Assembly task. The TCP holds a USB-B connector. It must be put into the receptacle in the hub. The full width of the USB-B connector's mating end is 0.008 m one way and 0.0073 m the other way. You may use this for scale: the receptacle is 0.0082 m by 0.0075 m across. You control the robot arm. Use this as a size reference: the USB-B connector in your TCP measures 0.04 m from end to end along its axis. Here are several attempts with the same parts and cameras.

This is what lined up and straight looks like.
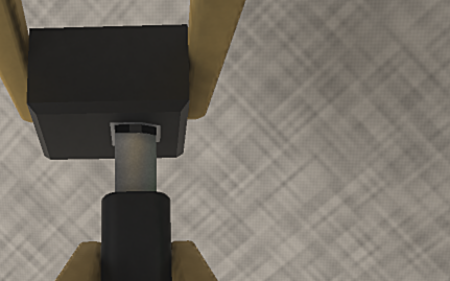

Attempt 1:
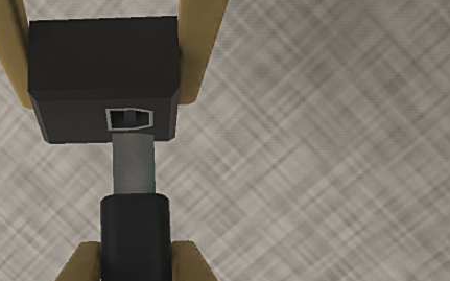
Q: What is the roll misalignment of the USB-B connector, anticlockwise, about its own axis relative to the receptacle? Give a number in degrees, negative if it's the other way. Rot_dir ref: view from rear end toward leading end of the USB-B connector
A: 0.0
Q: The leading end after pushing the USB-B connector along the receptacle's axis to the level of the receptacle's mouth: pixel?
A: (132, 99)
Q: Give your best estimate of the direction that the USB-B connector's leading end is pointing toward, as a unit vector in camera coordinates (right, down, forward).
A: [-0.01, -0.97, 0.23]

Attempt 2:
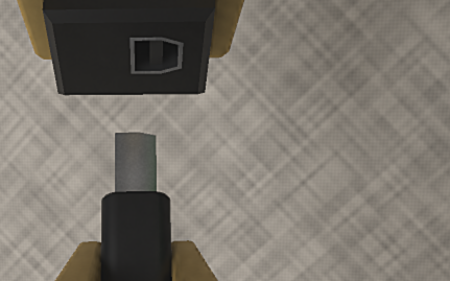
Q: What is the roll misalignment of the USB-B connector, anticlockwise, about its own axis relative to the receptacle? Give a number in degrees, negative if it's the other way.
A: 0.0
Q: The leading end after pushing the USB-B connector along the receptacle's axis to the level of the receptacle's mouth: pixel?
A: (136, 96)
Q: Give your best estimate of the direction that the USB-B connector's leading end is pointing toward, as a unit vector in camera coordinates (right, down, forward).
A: [0.01, -0.96, 0.27]

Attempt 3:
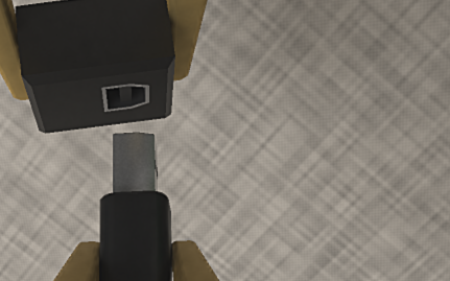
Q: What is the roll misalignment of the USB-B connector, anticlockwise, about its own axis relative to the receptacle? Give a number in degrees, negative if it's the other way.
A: +5.3
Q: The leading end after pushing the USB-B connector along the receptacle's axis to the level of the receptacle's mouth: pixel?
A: (128, 86)
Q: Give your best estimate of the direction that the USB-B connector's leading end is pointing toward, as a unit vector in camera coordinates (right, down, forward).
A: [0.01, -0.96, 0.27]

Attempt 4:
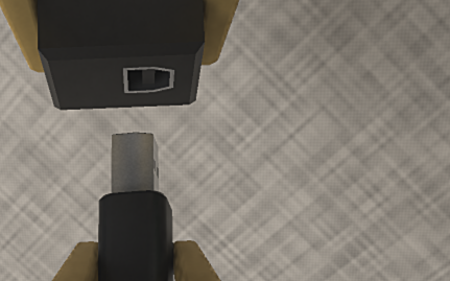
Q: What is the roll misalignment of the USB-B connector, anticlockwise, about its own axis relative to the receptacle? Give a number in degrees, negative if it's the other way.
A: +9.9
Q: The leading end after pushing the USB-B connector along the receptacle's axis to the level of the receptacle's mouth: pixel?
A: (134, 92)
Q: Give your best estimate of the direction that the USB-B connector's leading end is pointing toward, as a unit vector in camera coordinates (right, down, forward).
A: [0.01, -0.96, 0.27]

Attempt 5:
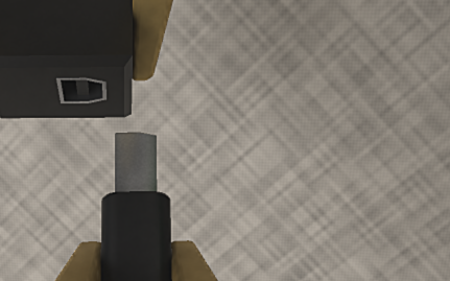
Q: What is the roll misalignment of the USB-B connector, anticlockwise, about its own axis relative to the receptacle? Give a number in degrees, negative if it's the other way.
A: +1.7
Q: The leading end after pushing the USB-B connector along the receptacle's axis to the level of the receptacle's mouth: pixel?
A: (135, 89)
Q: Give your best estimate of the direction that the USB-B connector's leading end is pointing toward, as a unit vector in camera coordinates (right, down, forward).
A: [0.01, -0.96, 0.27]

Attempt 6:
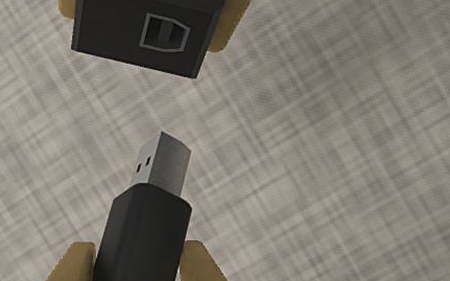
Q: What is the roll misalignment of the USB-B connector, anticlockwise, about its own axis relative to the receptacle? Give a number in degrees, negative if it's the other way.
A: -20.0
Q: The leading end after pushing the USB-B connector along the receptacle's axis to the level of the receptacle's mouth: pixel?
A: (187, 40)
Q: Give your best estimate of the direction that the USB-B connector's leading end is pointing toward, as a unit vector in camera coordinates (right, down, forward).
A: [0.25, -0.89, 0.37]

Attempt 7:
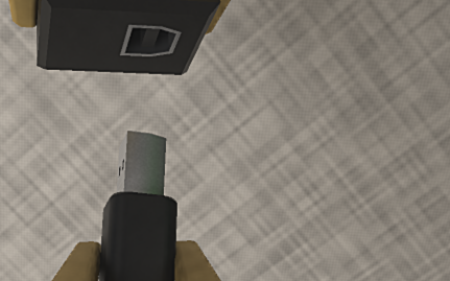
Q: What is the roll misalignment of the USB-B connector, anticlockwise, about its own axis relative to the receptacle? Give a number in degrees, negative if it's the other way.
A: -1.8
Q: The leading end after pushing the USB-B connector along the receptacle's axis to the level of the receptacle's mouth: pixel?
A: (140, 78)
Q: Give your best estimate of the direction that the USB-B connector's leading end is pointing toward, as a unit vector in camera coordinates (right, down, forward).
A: [0.06, -0.97, 0.23]
